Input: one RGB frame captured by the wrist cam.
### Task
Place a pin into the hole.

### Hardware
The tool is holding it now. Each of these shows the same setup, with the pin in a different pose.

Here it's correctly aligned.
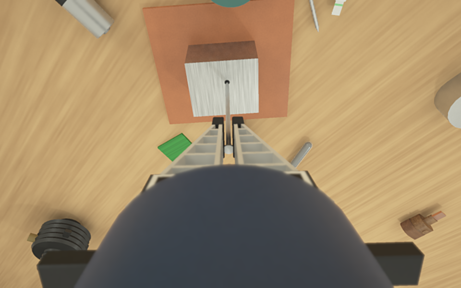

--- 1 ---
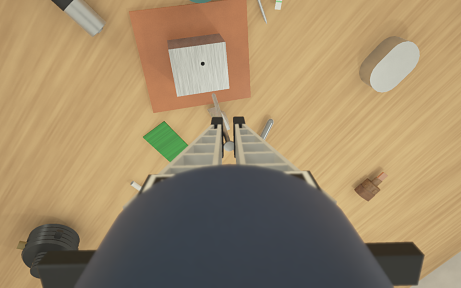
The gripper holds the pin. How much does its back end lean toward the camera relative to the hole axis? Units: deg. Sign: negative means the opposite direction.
1.3
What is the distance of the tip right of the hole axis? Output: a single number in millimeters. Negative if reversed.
-1
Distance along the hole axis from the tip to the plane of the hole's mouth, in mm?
Hard to tell from this far: about 63 to 94 mm. A closer look would help.

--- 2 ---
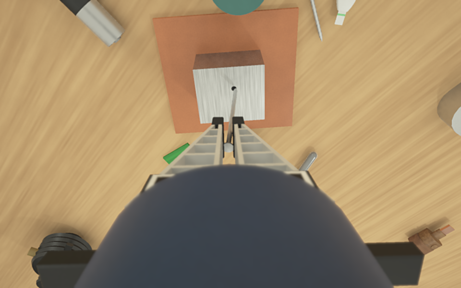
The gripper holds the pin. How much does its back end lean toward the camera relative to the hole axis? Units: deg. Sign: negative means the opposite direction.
0.5
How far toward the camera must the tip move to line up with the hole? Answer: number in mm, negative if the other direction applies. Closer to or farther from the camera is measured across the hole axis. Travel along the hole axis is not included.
-1
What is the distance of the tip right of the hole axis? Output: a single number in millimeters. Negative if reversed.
1
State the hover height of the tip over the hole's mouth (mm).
2 mm

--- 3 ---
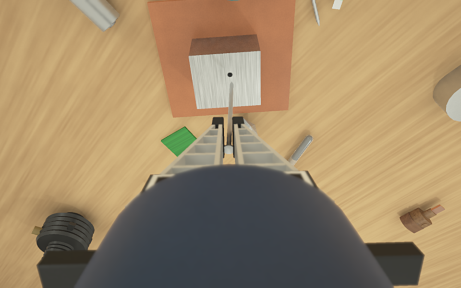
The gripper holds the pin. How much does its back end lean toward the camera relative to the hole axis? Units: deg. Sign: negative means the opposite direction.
-0.4
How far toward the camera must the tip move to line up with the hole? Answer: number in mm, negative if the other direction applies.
1
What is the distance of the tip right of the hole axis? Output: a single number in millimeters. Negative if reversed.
1
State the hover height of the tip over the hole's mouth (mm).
8 mm

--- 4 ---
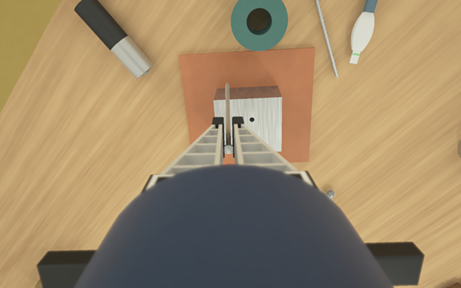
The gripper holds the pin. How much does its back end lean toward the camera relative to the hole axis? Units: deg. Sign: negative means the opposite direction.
-14.0
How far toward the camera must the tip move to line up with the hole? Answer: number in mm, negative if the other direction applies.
-28
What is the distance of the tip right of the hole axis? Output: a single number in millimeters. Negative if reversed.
-20
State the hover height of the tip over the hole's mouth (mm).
1 mm

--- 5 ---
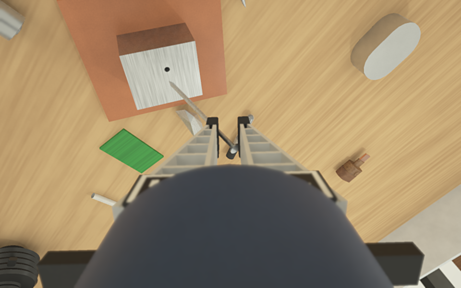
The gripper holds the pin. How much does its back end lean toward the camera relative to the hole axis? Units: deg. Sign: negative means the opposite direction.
-7.6
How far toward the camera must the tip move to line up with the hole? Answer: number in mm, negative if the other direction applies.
0
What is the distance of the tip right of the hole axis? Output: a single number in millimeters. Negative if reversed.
-1
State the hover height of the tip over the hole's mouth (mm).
14 mm

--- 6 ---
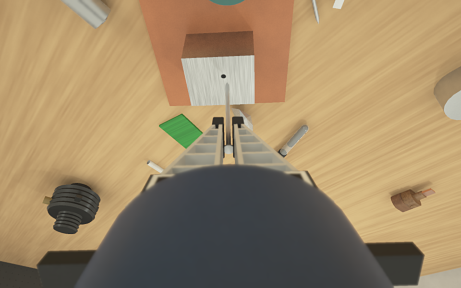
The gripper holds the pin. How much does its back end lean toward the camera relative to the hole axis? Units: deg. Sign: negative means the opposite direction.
10.1
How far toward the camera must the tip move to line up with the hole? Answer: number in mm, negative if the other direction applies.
1
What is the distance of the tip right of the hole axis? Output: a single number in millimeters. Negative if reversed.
3
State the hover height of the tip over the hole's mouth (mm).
6 mm

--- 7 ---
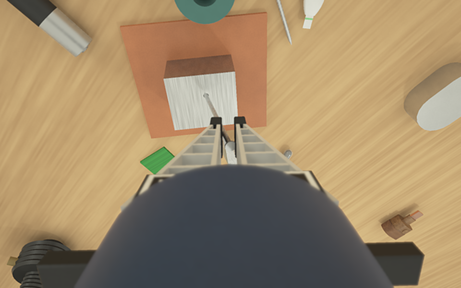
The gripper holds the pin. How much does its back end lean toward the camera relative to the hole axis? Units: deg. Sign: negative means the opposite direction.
5.1
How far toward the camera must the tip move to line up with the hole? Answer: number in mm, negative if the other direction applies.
-3
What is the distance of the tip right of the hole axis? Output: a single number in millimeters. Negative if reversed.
-1
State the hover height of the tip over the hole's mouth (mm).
2 mm
